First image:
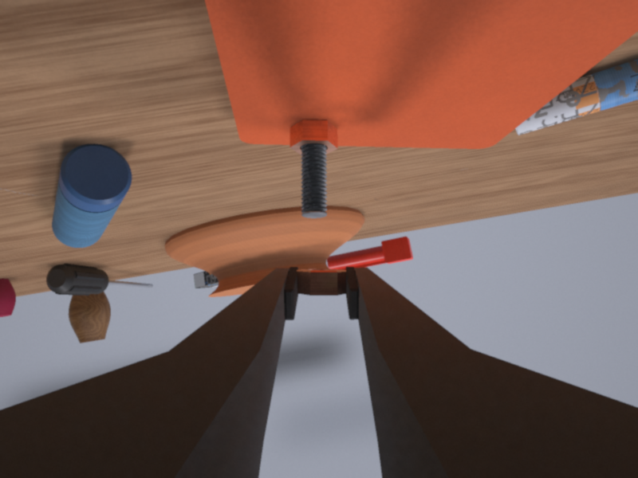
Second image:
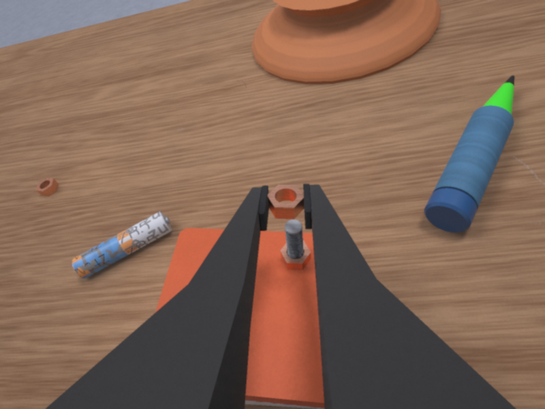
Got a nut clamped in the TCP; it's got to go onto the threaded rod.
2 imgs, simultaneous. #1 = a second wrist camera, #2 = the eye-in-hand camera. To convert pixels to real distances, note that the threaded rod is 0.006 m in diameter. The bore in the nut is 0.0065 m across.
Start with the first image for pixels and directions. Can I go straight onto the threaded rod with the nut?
No. Tilt the nut's tail end 7° toward the camera, pivoting on its leading end. Move the nut 1.6 mm left and 1.9 mm away from the camera. Then slide it straight on.
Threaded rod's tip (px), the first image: (314, 215)
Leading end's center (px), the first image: (322, 269)
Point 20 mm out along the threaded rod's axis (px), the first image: (314, 305)
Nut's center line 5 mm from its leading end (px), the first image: (321, 293)
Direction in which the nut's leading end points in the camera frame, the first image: [0.01, -1.00, 0.04]
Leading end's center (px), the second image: (286, 208)
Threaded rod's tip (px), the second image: (293, 226)
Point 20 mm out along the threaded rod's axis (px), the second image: (290, 186)
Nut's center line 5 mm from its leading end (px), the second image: (285, 196)
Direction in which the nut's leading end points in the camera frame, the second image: [0.06, 0.72, 0.69]
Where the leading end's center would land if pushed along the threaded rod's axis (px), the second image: (288, 231)
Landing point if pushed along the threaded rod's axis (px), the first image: (321, 213)
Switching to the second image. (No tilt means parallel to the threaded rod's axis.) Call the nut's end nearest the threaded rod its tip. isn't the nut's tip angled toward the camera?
yes
